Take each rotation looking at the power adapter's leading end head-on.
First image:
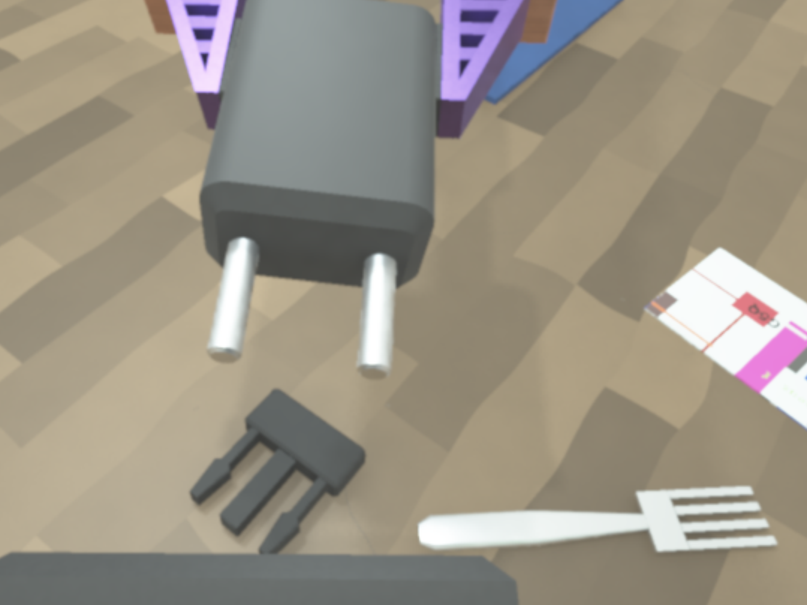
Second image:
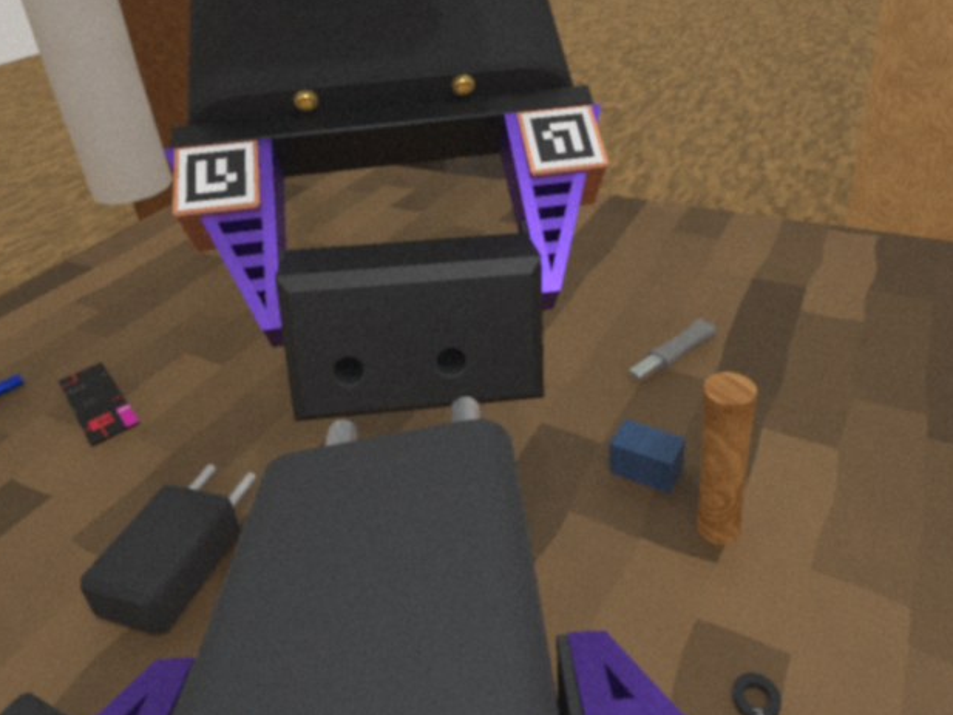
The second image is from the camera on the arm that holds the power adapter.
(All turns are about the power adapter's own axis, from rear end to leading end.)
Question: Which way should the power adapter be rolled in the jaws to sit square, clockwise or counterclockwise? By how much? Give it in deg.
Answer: counterclockwise, 8 degrees
